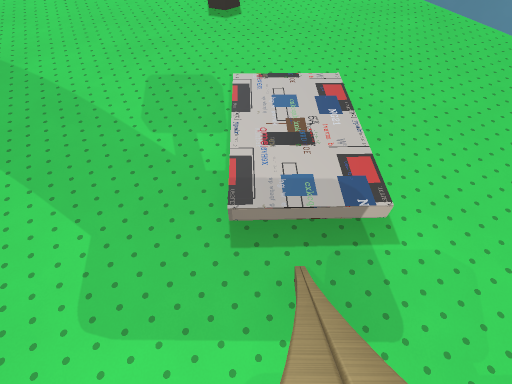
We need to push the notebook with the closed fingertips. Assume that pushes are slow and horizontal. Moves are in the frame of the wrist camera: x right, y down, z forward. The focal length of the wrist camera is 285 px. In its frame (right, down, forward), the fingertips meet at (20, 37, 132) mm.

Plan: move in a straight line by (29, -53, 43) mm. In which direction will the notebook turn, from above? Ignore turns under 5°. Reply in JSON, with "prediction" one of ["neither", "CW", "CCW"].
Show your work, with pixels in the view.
The push goes from (299, 272) to (335, 166).
In the view, it goes mostly up.
The center of mass is at (295, 131).
The push's line passes right of the center of mass.
Pushing up, right of the center of mass, turns it counterclockwise.
Answer: {"prediction": "CCW"}
